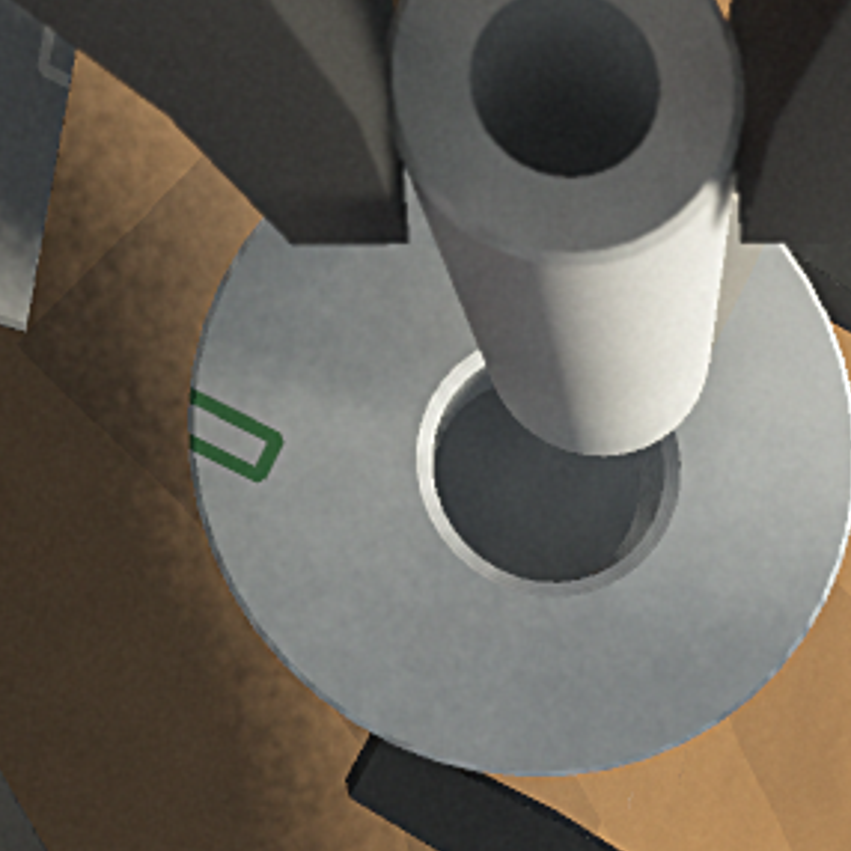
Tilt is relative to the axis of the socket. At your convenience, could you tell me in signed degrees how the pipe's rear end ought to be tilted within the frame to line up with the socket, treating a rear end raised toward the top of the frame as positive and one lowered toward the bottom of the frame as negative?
-5°

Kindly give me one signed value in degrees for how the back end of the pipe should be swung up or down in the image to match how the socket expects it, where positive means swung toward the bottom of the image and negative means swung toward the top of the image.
+5°

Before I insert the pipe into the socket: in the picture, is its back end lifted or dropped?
Lifted

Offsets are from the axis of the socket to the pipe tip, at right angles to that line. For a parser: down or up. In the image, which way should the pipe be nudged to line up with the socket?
down

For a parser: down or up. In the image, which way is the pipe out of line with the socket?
up

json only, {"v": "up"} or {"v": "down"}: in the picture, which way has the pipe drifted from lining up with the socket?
{"v": "up"}

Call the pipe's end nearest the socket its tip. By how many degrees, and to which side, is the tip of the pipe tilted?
7° to the right

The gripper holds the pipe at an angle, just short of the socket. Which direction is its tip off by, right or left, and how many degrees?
Right, 7 degrees

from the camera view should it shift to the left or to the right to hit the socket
to the left
